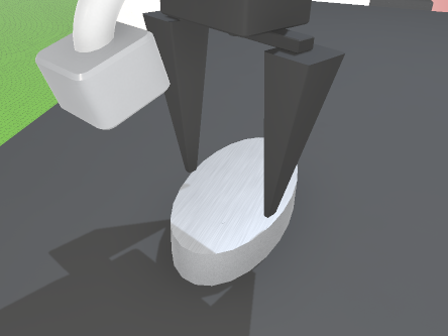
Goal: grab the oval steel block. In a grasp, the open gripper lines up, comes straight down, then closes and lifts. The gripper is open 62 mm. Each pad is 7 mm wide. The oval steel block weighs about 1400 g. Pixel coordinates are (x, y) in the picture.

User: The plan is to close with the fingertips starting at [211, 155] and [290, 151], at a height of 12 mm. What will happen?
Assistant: It slips out of the fingers as they lift.
